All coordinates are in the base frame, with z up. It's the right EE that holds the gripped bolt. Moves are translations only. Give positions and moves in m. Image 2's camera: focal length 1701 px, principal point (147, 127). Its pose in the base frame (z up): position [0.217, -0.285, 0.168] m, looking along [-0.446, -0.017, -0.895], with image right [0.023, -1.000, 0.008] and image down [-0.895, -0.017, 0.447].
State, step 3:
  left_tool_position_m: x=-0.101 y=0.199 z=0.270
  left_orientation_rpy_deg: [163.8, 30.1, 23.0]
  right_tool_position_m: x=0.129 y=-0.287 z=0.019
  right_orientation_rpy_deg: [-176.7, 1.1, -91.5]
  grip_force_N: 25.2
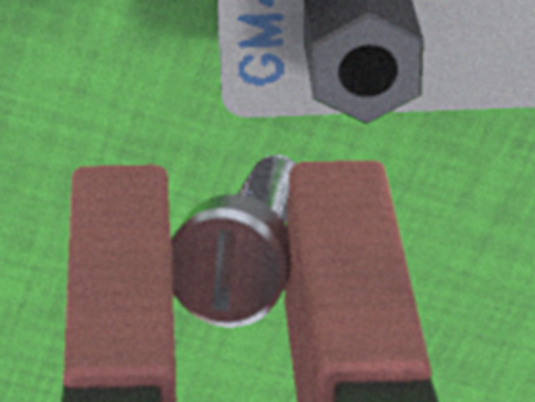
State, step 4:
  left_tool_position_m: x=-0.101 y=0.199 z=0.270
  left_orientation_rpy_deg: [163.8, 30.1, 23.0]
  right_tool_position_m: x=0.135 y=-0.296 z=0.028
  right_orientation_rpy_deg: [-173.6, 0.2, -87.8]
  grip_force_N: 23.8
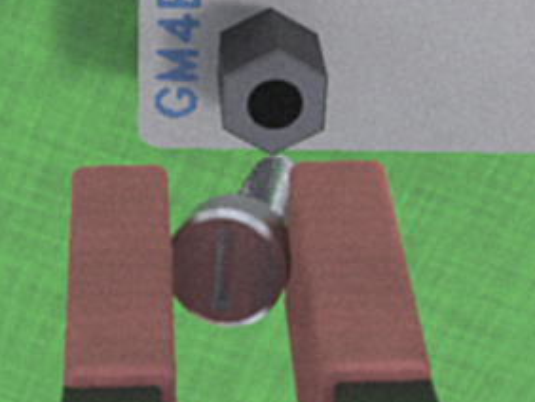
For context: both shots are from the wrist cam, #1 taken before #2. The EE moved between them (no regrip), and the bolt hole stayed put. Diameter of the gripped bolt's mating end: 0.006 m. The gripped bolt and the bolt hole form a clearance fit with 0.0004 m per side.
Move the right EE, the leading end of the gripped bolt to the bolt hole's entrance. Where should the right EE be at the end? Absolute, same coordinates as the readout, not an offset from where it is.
x=0.135 y=-0.297 z=0.009
